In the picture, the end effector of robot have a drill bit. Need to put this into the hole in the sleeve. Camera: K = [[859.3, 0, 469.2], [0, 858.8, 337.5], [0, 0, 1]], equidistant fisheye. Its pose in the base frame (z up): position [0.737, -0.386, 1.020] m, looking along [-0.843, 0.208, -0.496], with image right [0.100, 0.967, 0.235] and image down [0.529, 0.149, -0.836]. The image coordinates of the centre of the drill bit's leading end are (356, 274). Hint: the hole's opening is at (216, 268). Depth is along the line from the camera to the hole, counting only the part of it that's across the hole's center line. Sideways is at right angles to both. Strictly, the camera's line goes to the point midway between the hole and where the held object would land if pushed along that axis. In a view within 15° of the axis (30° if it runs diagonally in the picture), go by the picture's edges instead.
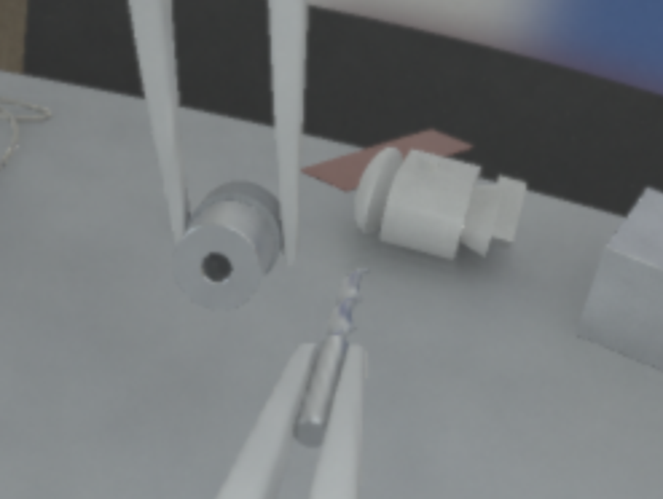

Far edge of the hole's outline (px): (211, 281)
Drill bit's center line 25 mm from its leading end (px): (343, 322)
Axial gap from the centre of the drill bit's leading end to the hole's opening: 0.3 mm
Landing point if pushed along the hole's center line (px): (357, 274)
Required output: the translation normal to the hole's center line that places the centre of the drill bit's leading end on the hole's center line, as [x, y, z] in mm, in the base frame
[-2.1, -32.5, -5.2]
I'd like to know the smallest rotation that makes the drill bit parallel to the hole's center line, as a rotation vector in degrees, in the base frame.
[0, -1, 2]
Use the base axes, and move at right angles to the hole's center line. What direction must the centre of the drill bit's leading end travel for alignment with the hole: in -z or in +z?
-z
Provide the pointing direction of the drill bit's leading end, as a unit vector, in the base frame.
[-0.99, 0.11, -0.07]
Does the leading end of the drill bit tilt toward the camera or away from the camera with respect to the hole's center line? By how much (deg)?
1 degree toward
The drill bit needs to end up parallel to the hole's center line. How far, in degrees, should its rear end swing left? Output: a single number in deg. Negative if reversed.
-2
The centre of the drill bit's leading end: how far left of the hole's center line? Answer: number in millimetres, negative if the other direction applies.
-30.8
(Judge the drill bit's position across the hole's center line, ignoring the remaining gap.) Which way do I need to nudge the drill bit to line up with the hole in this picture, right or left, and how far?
Left, 30.8 mm
